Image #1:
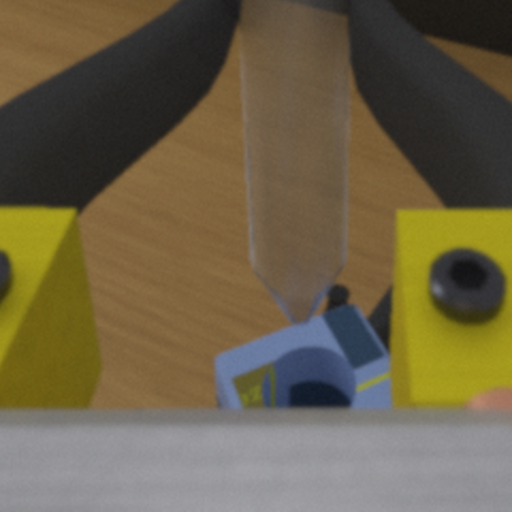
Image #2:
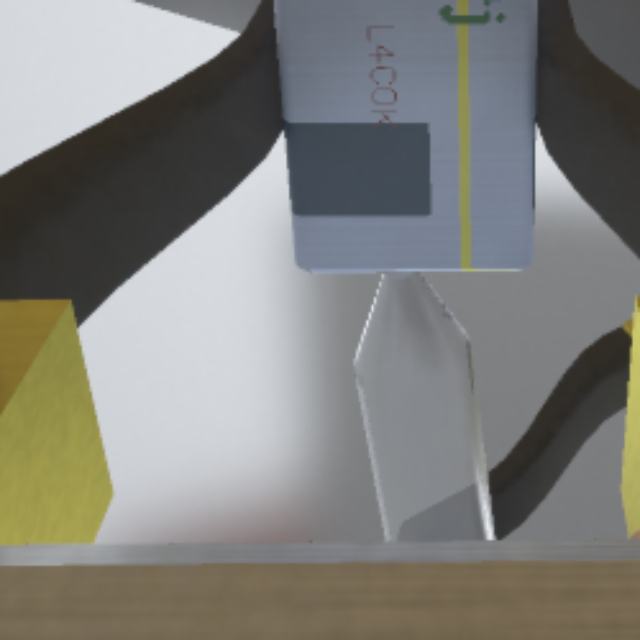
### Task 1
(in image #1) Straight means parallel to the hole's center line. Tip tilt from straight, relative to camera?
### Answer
6° away from the camera.
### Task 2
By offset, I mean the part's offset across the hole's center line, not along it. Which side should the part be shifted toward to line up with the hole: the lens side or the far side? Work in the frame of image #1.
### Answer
the lens side
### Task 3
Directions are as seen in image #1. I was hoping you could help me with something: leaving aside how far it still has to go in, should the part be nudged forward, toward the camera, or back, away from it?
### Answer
forward
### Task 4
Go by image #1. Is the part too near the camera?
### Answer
No
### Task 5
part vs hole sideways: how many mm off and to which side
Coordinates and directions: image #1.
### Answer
1.6 mm, left
